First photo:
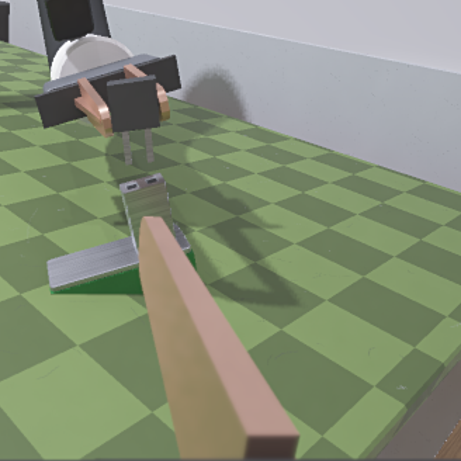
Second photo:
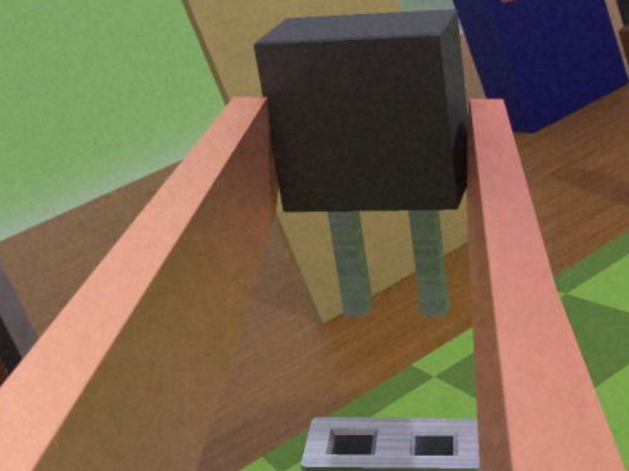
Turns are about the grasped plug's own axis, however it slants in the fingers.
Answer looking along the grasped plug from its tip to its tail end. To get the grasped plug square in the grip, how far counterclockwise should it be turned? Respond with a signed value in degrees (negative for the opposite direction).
-11
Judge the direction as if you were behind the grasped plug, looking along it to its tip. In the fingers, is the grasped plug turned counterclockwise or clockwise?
Clockwise
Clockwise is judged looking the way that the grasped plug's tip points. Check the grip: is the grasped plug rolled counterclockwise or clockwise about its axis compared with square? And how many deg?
11° clockwise
